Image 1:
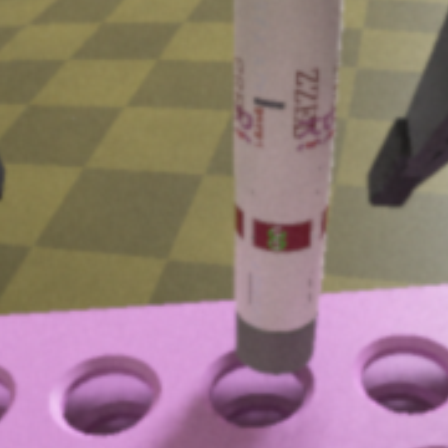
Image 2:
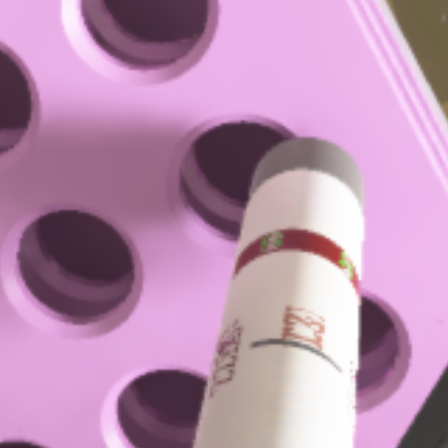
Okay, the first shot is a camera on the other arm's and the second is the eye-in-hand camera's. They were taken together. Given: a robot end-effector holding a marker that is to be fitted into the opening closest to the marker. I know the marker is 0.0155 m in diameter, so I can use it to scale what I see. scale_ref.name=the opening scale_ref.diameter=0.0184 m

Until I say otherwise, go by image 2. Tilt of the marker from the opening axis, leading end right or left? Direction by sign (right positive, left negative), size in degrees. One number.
-1
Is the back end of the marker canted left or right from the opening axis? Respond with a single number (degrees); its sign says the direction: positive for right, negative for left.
1
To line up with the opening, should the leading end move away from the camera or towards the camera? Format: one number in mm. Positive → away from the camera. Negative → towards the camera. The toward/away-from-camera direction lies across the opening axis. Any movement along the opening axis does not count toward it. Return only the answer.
2.7
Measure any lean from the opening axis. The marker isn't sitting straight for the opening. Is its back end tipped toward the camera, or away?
Away
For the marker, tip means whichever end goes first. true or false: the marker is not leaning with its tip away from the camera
true
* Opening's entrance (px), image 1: (257, 385)
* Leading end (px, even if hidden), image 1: (274, 349)
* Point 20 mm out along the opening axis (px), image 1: (252, 303)
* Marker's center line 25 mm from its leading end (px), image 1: (279, 247)
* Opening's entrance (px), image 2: (241, 187)
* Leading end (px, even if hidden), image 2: (308, 185)
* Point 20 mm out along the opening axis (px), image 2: (225, 241)
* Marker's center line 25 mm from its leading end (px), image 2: (297, 268)
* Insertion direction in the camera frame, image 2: [0.00, -0.44, 0.90]
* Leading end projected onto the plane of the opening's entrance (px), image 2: (308, 184)
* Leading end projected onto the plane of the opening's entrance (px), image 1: (274, 352)
